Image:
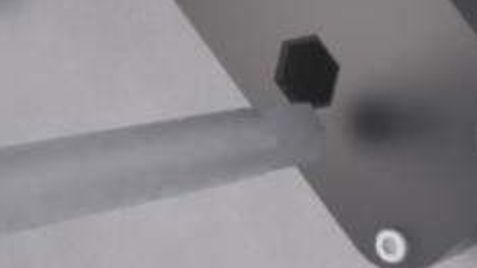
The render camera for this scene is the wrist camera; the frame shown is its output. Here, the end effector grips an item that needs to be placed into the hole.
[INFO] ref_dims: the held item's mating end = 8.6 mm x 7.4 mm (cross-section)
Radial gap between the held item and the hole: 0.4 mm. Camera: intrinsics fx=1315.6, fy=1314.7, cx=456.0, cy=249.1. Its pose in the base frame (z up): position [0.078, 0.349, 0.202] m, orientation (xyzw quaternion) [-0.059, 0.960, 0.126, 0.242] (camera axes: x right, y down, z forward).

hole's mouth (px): (306, 73)
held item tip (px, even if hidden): (302, 132)
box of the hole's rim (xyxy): [279, 40, 334, 105]
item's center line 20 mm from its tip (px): (191, 154)
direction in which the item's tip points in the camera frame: [0.54, -0.20, 0.82]
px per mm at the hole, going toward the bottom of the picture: 7.6
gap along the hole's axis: 7.7 mm
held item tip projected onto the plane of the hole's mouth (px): (336, 124)
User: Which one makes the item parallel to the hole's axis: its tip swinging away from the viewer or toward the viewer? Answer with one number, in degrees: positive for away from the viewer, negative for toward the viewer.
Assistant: +4
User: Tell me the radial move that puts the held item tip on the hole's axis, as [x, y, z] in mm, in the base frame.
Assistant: [5.0, -6.2, 0.0]
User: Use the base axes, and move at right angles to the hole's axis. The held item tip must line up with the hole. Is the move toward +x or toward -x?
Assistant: +x
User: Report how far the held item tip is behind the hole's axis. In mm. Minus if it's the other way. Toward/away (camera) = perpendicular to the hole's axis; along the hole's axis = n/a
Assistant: -3.1
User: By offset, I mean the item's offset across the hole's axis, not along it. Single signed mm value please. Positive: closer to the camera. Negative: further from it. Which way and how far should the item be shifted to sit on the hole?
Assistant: -3.1
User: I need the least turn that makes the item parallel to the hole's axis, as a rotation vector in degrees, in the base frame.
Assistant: [0, -4, 0]
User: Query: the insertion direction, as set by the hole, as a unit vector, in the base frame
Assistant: [0.00, 0.00, -1.00]
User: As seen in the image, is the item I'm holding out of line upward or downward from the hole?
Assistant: downward
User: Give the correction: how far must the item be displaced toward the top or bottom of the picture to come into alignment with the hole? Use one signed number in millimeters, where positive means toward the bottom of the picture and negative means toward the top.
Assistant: -7.3 mm
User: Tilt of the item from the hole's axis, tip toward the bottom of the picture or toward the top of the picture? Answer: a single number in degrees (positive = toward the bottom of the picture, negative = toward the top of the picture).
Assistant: +1
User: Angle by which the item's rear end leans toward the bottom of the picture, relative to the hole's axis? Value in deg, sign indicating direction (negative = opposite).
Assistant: -1
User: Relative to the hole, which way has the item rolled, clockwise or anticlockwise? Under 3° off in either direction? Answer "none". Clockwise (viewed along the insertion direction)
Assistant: clockwise
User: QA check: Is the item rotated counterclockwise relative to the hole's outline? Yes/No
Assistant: No
